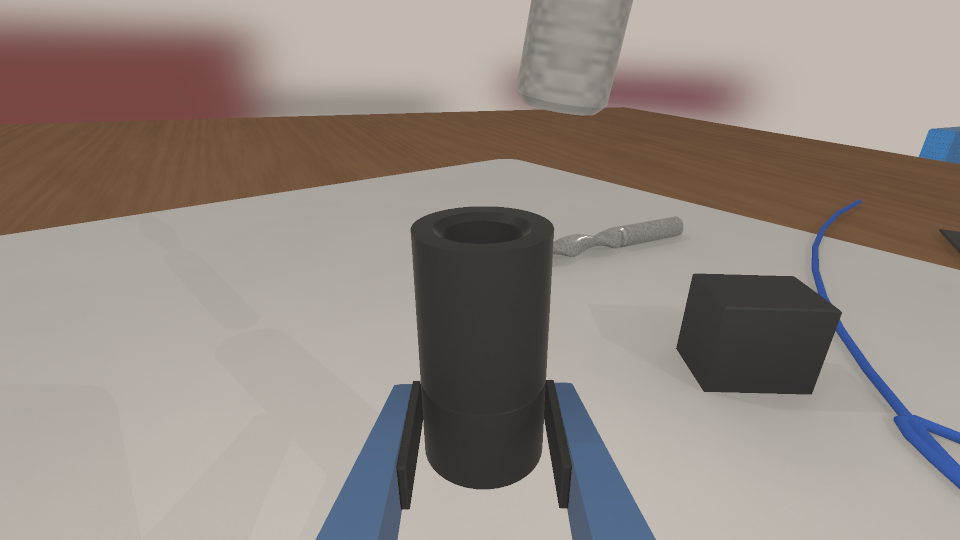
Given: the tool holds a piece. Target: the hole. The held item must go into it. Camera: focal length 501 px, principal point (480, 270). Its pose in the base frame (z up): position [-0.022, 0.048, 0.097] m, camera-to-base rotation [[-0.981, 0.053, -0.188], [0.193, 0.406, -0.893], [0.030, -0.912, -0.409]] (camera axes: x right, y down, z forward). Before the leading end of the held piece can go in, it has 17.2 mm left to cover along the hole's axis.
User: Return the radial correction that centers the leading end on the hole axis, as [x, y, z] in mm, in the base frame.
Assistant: [8.5, -6.6, -0.4]
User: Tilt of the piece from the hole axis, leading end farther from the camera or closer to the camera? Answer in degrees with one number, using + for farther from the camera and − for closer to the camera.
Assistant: 2.6
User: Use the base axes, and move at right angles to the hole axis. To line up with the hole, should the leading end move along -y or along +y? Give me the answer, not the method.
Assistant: -y
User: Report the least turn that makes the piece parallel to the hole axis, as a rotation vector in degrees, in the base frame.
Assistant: [5, 8, 0]
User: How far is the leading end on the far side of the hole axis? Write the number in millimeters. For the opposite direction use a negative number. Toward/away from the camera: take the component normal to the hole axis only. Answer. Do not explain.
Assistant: -4.1
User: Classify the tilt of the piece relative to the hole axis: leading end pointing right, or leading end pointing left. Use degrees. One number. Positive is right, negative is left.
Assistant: -8.9
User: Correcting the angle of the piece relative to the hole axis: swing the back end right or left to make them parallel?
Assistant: left
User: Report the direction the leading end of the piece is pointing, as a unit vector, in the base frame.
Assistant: [0.10, -0.07, -0.99]
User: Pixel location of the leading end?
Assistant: (559, 107)
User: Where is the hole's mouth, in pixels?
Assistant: (482, 226)
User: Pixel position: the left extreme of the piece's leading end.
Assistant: (523, 101)
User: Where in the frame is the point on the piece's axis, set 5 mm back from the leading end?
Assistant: (568, 64)
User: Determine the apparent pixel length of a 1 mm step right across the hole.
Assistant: 6.8
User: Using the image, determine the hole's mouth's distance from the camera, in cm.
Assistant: 7.4 cm
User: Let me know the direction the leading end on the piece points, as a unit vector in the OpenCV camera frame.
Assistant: [-0.14, 0.88, 0.45]
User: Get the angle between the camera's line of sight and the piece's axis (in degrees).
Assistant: 82.6
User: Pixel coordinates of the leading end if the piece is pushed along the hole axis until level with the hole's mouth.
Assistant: (552, 237)
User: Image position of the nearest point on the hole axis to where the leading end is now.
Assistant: (481, 104)
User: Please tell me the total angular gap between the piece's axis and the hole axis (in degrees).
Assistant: 9.3
